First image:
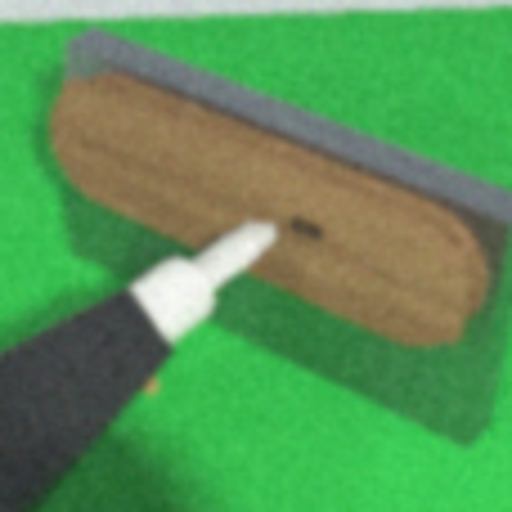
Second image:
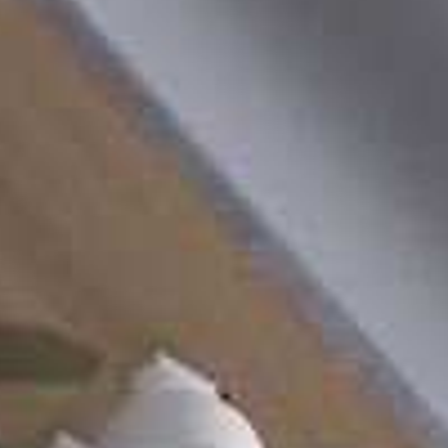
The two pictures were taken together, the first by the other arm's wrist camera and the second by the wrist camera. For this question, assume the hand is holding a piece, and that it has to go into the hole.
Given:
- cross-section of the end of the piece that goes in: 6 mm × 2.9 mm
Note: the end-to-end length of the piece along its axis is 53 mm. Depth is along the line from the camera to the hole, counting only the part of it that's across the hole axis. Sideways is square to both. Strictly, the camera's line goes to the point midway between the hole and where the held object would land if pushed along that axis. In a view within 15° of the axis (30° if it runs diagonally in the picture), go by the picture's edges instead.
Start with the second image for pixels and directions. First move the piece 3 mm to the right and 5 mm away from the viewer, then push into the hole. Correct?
No. Roll the piece 18.7 degrees clockwise, as seen from its rear end. Then make that move, and push it straight in.

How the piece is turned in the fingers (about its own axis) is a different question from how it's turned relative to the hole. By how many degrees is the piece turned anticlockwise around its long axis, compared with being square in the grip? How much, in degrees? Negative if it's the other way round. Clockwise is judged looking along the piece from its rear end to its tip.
-30.5
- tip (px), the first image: (262, 230)
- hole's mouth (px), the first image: (307, 228)
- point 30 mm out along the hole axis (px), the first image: (213, 303)
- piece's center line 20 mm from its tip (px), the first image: (198, 278)
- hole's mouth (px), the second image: (214, 414)
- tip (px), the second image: (179, 382)
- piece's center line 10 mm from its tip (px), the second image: (179, 415)
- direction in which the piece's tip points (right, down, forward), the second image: [0.00, -0.15, 0.99]
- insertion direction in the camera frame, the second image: [0.00, -0.16, 0.99]
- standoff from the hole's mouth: 7 mm
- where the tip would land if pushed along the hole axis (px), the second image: (179, 361)
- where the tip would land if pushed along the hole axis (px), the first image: (282, 214)
